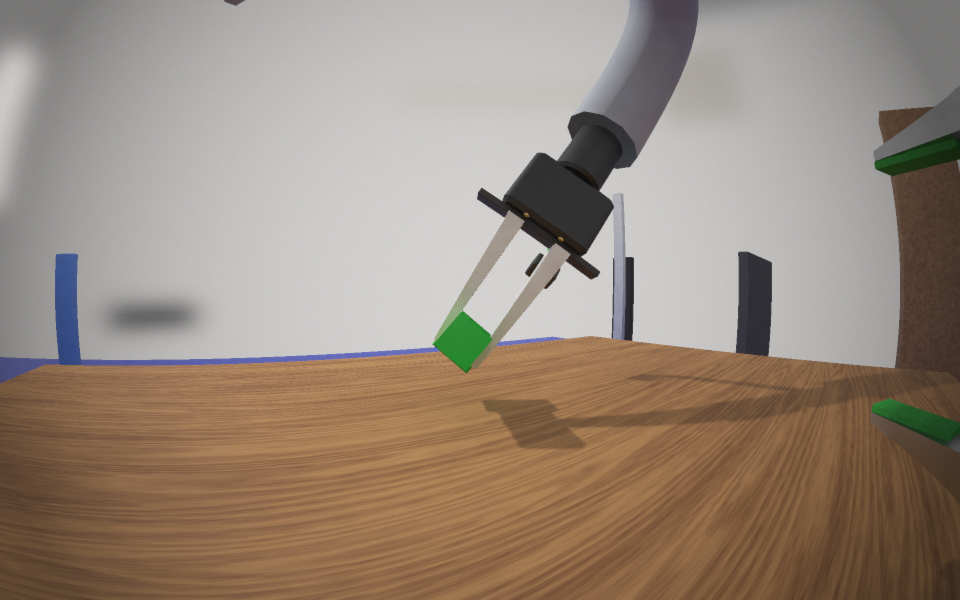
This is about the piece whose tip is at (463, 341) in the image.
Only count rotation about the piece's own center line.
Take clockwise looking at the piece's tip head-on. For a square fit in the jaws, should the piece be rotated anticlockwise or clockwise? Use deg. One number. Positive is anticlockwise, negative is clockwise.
+6

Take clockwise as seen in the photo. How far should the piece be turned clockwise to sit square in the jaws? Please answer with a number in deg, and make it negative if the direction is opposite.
-6

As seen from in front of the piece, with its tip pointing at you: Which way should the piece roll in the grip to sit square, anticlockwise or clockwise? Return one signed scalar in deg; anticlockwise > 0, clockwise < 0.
+6
